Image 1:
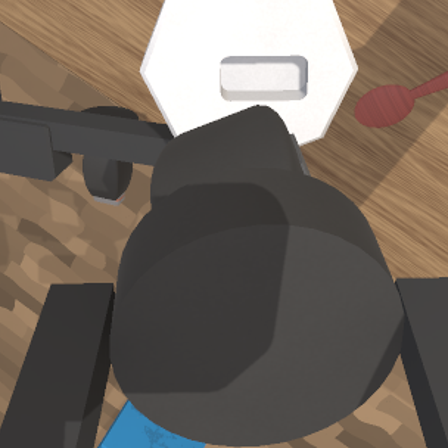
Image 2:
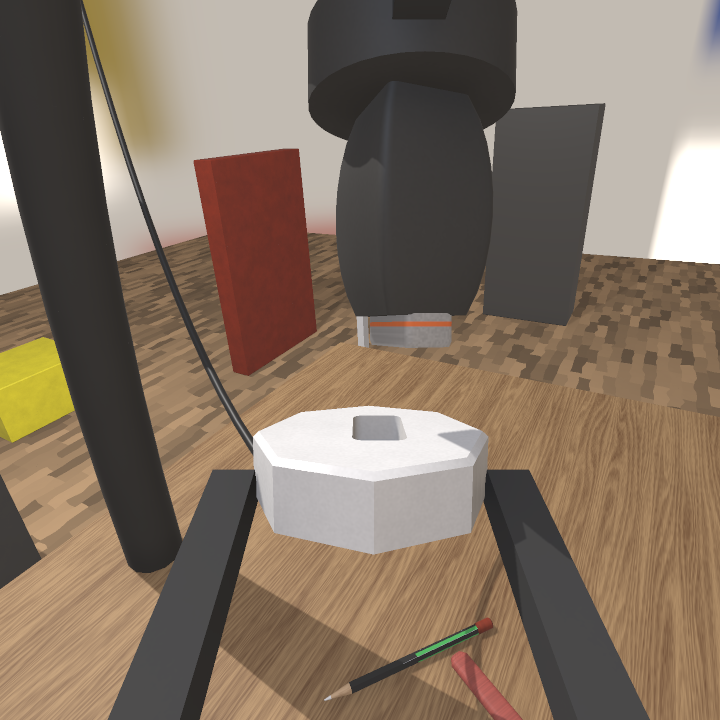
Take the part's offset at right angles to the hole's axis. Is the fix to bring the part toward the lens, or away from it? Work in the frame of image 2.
Away from the lens, 8.4 mm.
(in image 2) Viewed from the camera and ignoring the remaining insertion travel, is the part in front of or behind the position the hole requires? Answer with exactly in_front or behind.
in_front
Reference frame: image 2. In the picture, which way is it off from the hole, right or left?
right
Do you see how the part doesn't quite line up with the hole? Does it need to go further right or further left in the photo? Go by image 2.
It needs to go further left.
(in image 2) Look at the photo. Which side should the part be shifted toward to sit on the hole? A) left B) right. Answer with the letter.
A
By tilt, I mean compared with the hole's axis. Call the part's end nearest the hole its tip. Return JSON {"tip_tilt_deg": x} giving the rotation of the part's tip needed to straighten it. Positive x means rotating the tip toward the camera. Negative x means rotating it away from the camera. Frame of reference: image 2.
{"tip_tilt_deg": -3.7}
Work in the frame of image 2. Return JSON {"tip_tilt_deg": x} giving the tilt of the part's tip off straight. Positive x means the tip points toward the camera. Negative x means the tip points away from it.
{"tip_tilt_deg": 3.7}
